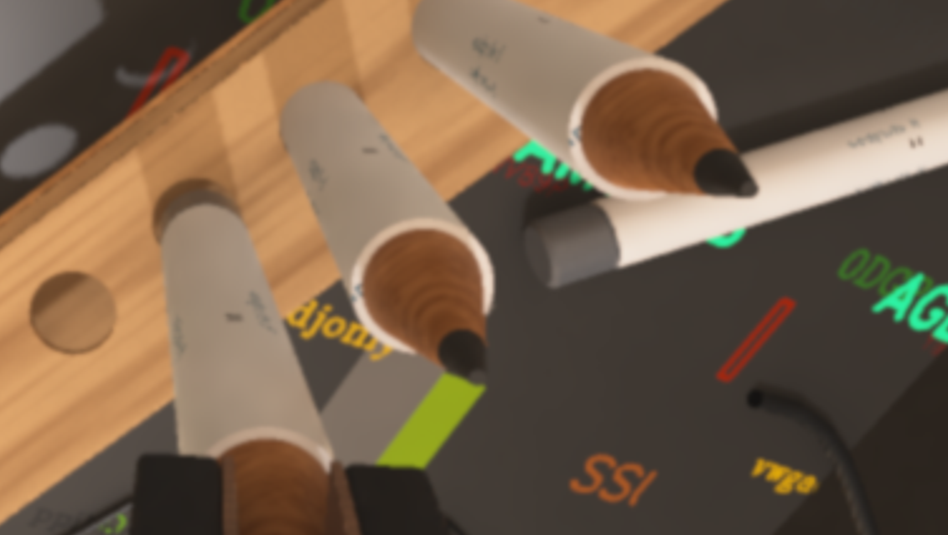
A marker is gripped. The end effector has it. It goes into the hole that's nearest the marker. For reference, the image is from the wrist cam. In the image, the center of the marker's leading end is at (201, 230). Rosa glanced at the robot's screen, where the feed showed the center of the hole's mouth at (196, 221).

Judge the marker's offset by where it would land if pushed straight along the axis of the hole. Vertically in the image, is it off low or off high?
Low
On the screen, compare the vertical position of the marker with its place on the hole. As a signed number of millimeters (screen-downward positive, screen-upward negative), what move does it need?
-1 mm
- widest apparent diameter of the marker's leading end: 73 px
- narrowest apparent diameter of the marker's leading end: 71 px
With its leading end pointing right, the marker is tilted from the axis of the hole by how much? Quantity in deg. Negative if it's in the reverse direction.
-1.4
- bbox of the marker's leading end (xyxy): [165, 194, 238, 266]
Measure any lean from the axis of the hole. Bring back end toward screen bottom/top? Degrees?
Toward screen bottom, 2.2°
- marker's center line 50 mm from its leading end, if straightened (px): (211, 326)
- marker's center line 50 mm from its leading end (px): (221, 312)
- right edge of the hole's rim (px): (241, 221)
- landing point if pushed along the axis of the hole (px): (201, 228)
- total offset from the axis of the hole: 1 mm
